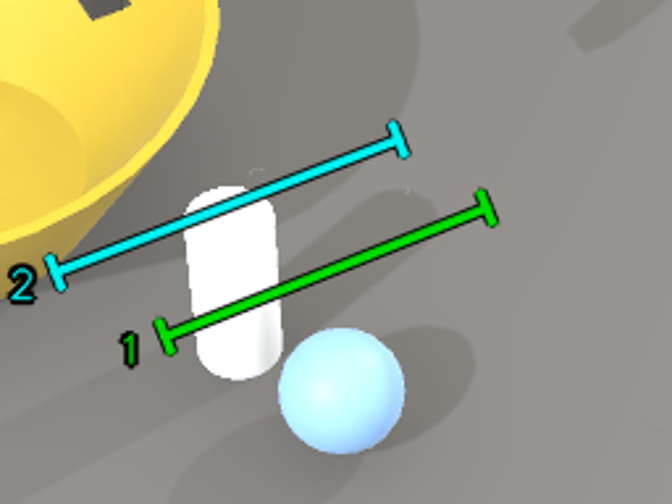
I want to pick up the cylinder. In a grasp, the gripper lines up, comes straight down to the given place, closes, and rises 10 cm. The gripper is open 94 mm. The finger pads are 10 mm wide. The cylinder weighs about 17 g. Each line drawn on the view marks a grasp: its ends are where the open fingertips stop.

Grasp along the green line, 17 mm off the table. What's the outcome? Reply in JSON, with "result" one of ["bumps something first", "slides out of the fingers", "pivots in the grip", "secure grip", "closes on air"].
{"result": "secure grip"}
